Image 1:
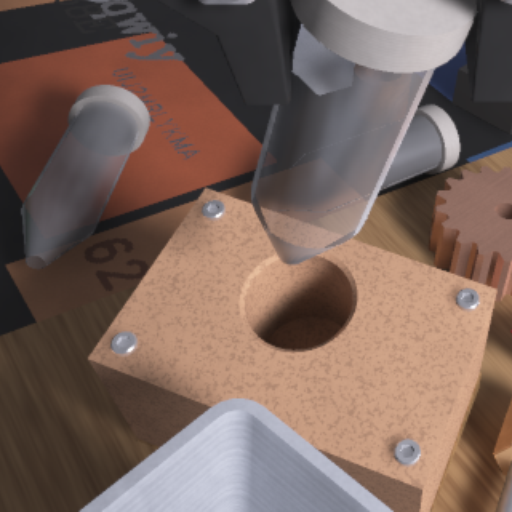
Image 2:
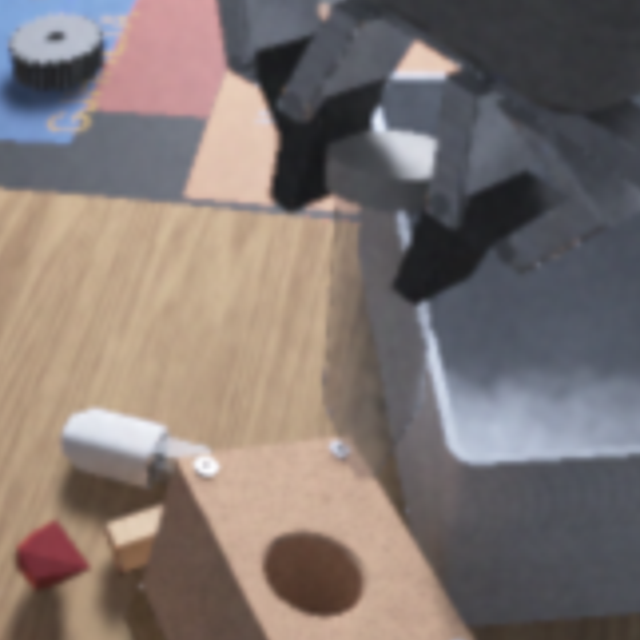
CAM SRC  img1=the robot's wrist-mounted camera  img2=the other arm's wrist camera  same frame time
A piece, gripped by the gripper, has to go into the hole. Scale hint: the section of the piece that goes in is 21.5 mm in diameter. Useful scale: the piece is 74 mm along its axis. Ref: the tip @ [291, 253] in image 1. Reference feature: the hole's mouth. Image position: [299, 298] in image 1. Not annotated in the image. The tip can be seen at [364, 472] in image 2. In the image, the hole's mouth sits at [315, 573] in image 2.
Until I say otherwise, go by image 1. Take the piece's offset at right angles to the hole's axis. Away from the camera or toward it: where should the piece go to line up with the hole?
Away from it
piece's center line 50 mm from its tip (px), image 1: [351, 86]
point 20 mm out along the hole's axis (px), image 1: [291, 252]
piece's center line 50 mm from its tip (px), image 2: [384, 266]
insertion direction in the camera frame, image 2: [-0.28, 0.64, 0.72]
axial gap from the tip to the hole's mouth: 29.1 mm
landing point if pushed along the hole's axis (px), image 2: [328, 560]
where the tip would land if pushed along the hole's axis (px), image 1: [302, 321]

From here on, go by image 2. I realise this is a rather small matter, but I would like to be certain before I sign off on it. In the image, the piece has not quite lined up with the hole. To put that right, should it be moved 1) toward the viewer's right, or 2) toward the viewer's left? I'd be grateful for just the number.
2

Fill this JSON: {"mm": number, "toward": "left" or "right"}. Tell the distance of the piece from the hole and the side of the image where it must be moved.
{"mm": 1.6, "toward": "left"}
